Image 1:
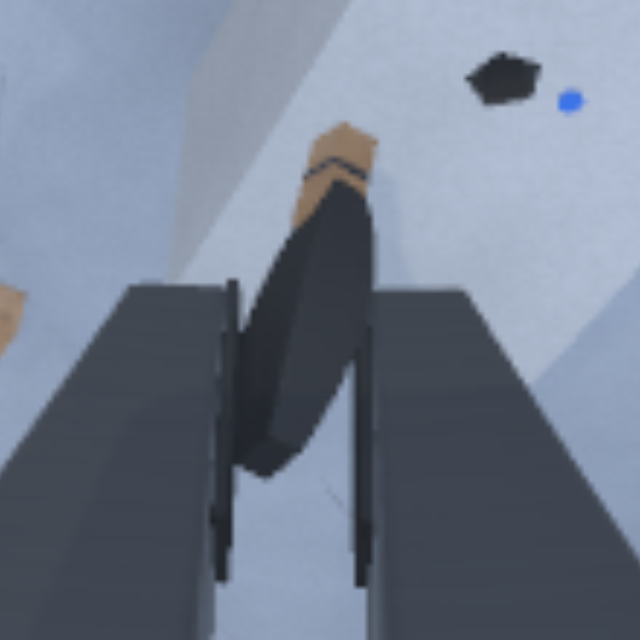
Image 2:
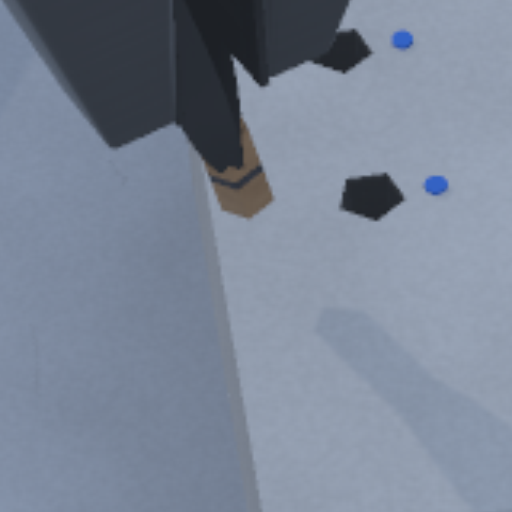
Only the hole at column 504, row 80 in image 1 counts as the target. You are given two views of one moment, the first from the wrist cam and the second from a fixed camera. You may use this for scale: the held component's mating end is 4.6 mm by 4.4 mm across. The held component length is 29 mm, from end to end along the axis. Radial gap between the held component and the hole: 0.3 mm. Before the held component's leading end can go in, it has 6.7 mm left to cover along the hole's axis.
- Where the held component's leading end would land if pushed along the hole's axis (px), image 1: [345, 83]
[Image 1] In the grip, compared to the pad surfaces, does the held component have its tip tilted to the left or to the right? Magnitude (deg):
9.6° right
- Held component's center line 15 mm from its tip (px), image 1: [310, 294]
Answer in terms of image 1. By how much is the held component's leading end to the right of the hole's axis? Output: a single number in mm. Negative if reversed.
-12
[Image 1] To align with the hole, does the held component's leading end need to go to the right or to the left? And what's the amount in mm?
12 mm right
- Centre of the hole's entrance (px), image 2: [371, 196]
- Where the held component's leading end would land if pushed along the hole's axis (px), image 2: [253, 254]
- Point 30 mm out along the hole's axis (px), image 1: [552, 406]
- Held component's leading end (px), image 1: [347, 145]
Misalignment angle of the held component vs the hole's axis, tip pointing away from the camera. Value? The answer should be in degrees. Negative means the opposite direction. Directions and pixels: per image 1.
+5.6
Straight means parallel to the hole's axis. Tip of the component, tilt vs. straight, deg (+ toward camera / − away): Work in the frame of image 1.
-5.6°
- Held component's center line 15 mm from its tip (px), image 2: [202, 79]
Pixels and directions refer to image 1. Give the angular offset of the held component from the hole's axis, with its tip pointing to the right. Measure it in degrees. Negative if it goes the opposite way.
+9.0
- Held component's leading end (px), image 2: [248, 199]
